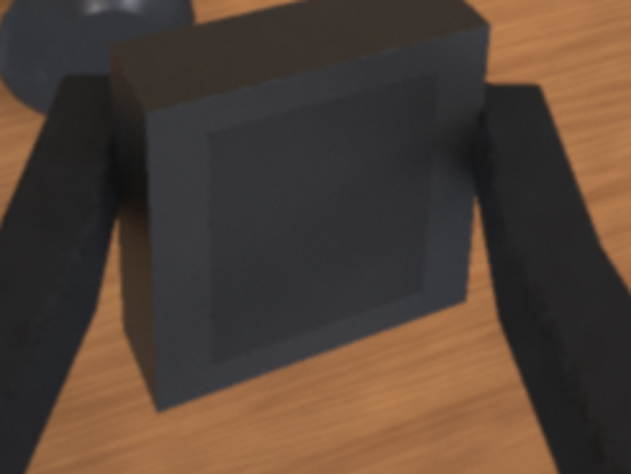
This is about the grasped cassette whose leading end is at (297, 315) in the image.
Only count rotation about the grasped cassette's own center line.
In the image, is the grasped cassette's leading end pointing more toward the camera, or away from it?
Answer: away
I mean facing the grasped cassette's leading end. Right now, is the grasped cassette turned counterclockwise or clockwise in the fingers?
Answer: clockwise
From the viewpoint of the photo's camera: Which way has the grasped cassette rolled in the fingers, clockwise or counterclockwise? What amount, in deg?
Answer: counterclockwise, 25°
